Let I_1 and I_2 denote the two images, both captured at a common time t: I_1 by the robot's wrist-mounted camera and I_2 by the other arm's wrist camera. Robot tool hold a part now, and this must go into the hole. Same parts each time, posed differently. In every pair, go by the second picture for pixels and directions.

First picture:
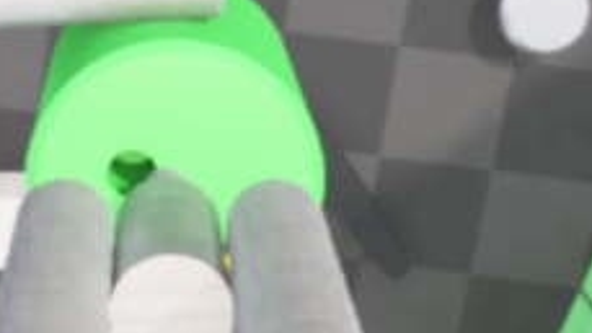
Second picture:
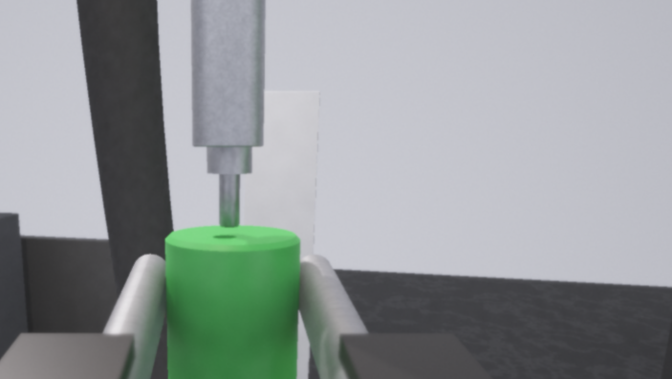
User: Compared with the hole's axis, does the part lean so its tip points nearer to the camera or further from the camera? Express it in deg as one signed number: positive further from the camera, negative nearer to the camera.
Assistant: 0

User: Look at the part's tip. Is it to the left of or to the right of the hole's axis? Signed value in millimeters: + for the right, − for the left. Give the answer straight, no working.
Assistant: 1

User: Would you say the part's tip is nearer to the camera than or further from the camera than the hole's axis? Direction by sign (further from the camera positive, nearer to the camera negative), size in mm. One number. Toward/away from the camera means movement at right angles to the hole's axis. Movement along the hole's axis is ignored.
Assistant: 4

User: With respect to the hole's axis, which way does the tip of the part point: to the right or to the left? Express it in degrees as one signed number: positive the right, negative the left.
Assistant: 0
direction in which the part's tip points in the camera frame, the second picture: [0.00, 0.98, 0.20]

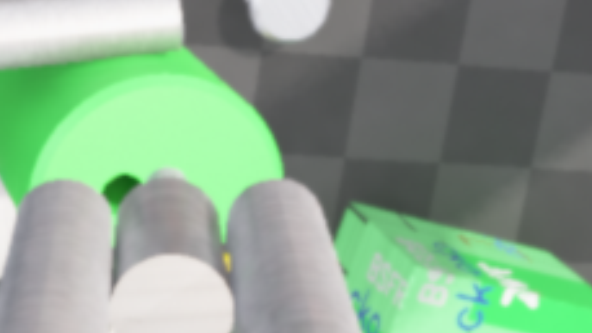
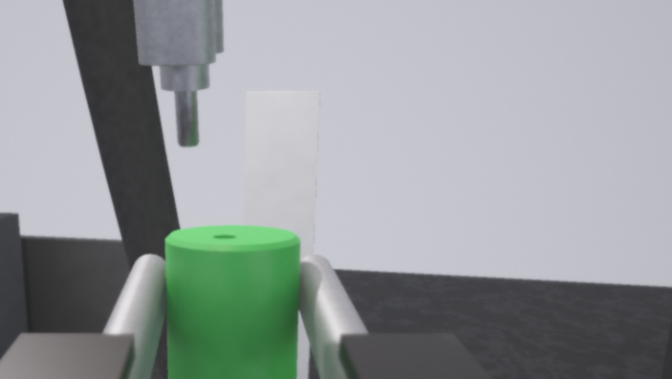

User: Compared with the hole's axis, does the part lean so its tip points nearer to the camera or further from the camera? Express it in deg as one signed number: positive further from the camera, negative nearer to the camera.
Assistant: 14

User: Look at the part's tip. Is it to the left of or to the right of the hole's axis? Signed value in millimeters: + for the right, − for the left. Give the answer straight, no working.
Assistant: -8

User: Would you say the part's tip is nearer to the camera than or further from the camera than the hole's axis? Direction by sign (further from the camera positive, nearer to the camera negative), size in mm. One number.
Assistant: 1

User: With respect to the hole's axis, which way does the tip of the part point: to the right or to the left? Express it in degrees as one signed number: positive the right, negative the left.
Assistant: 2
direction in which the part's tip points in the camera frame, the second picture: [0.03, 0.90, 0.43]
